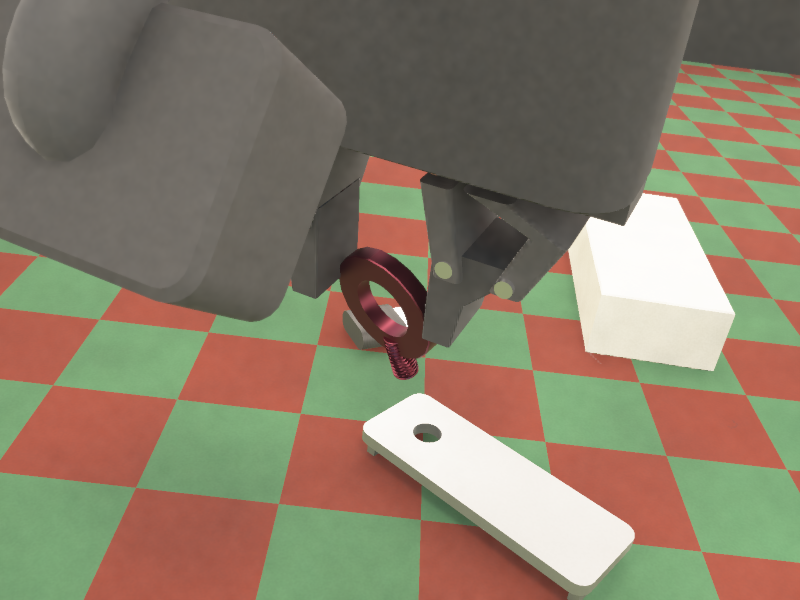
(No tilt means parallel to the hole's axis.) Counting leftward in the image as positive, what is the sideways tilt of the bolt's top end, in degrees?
17°

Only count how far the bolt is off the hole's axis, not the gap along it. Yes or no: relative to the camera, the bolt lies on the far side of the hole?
Yes

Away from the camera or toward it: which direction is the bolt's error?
Away from the camera.

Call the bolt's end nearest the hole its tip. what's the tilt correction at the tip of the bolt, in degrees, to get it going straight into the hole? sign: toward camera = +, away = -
+10°

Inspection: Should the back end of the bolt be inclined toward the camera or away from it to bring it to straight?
The back end should be inclined 10° away from the camera.

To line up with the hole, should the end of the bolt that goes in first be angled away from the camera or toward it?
toward

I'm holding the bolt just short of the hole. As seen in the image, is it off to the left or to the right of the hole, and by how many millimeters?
To the left, 9.1 mm

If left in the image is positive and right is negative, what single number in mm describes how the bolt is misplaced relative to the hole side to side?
+9.1 mm
